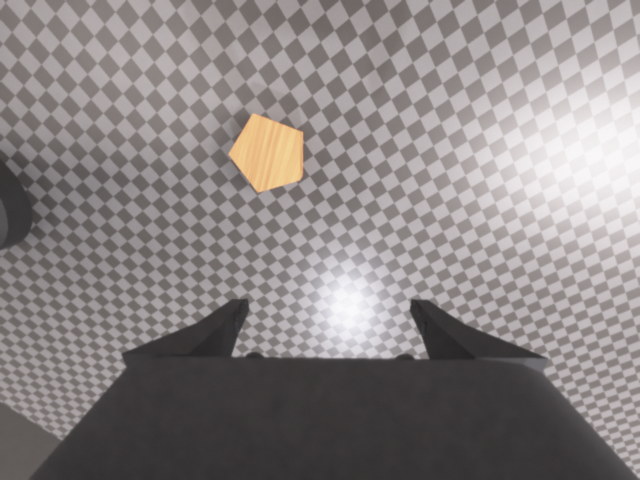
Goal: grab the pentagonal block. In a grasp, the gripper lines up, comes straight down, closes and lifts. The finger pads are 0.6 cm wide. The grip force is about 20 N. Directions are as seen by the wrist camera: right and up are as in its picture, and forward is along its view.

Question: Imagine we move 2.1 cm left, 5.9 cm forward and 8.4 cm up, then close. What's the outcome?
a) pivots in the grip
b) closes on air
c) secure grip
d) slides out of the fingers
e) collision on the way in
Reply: e

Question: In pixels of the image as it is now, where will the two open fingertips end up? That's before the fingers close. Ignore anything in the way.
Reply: [242, 155] and [346, 153]

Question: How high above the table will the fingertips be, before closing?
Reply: 1.2 cm

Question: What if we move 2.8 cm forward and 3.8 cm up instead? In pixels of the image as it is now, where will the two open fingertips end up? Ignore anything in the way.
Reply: [263, 220] and [391, 219]

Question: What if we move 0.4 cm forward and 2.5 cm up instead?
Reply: [251, 247] and [406, 246]

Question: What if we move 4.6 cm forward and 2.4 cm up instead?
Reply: [269, 245] and [382, 245]

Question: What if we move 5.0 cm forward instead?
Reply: [271, 284] and [381, 284]

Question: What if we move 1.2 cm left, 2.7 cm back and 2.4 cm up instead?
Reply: [190, 251] and [402, 250]

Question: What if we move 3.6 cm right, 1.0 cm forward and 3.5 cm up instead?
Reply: [330, 224] and [479, 223]

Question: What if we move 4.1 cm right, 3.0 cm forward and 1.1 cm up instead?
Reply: [339, 270] and [466, 270]
